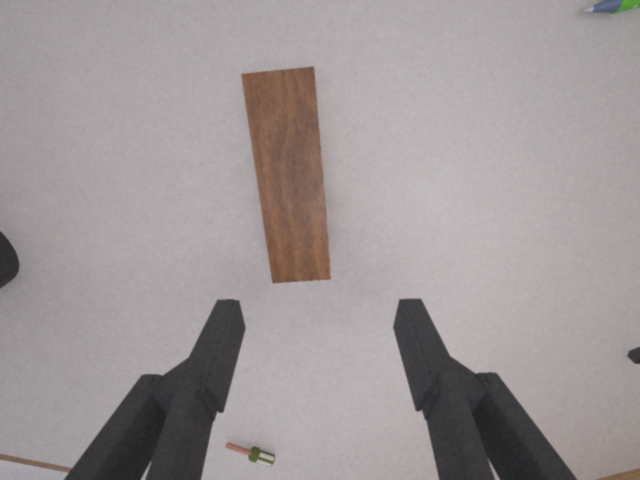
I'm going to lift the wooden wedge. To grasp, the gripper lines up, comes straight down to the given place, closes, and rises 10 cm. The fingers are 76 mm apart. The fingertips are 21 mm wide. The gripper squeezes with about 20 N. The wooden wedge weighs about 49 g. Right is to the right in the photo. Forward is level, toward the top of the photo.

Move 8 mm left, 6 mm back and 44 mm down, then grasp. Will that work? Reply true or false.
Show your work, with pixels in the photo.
Open fingertips: (247, 266) and (365, 265)
Their height above the table: 27 mm
Way in: clear.
The fingers overlap it by 9 mm from their tips.
Width at the pads: 38 mm
Once gripped, the pads press on it head-on.
Weight: about 49 g
Center of mass: (295, 206), 35 mm horizontally from the middle of where it's gripped
The pads can hold that.
Answer: true

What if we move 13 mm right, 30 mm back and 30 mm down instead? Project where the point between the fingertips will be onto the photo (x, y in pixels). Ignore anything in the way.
(339, 308)

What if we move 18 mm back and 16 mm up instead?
(318, 365)

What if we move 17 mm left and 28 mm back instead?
(288, 348)

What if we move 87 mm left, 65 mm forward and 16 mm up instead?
(43, 214)

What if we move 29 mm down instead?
(319, 275)

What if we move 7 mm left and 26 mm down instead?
(307, 278)

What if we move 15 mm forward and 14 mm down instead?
(319, 271)

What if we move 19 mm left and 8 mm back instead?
(282, 324)
